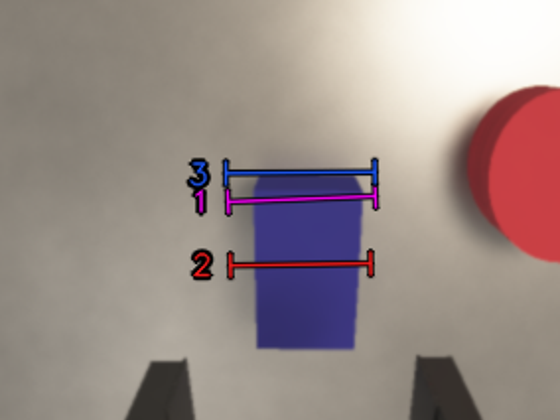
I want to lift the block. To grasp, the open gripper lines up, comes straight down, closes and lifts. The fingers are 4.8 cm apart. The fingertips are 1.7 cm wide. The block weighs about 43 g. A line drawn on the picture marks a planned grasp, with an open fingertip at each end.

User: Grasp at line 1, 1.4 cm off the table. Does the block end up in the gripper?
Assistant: Yes
